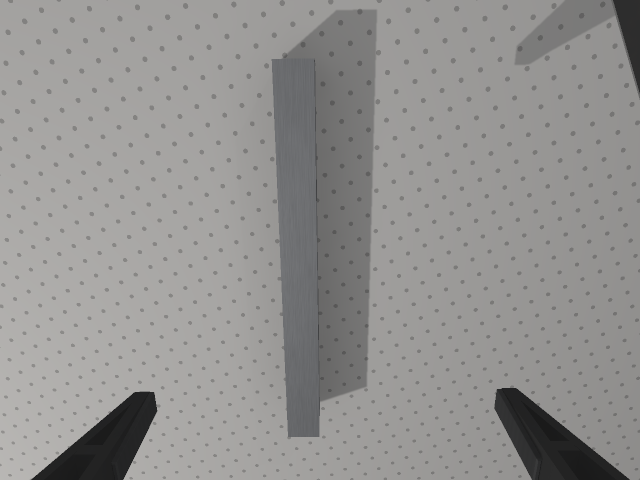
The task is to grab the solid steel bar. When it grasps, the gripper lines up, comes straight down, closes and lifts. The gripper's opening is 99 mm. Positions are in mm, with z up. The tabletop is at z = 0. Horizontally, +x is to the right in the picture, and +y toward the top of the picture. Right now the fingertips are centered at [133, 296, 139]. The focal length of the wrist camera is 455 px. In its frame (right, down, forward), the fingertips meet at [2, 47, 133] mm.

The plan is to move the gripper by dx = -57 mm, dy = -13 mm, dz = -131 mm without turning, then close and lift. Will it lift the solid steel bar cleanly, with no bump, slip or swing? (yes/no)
no

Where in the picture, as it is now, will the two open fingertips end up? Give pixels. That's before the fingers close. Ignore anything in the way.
[138, 268] and [310, 266]
